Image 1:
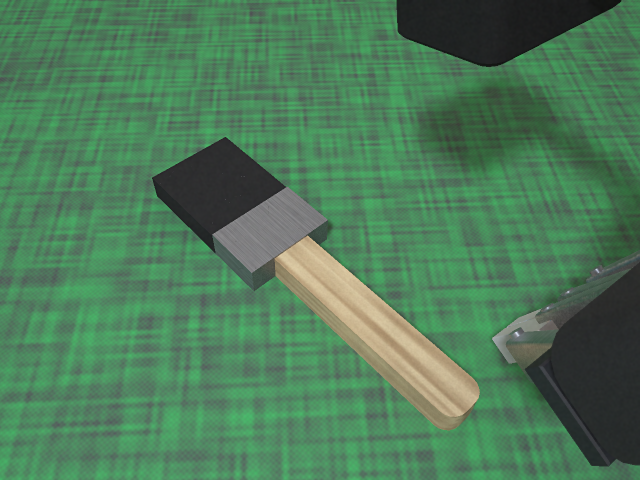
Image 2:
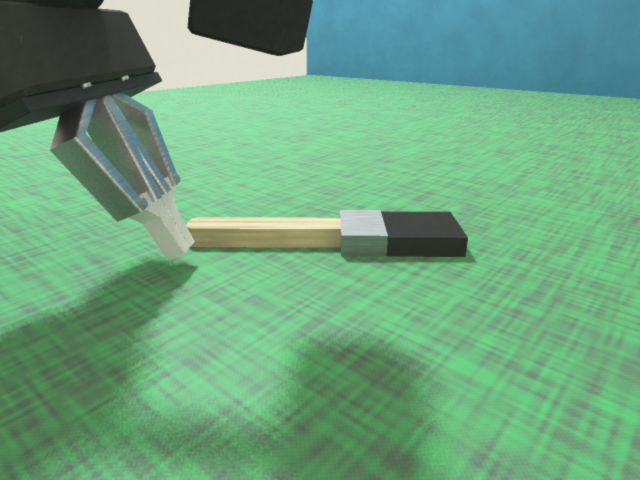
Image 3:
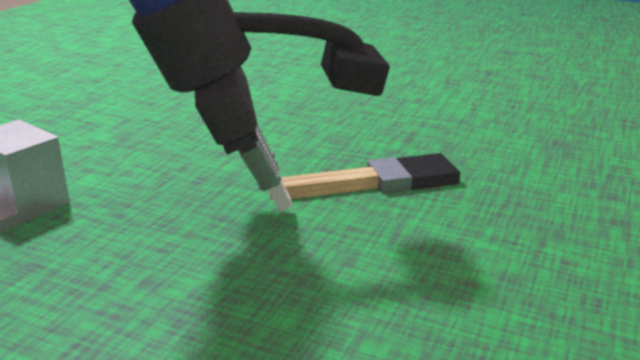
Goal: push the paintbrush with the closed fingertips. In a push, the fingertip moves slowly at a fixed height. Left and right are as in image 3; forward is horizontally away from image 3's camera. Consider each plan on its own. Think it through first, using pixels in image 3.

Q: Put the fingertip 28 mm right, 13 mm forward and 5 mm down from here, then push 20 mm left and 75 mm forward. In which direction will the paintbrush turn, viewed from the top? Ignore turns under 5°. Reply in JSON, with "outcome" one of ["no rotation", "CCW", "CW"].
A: Center of mass: (377, 176)
Path: (321, 202) to (298, 162)
Looking along the push, its line passes 59 mm left of the center of mass.
Pushing on the left turns it clockwise.
Answer: {"outcome": "CW"}

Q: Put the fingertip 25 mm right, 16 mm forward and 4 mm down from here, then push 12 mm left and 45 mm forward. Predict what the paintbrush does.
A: Center of mass: (377, 176)
Path: (317, 199) to (303, 174)
Looking along the push, its line passes 61 mm left of the center of mass.
Pushing on the left turns it clockwise.
Answer: It slides, and turns clockwise by about 25° (seen from above).
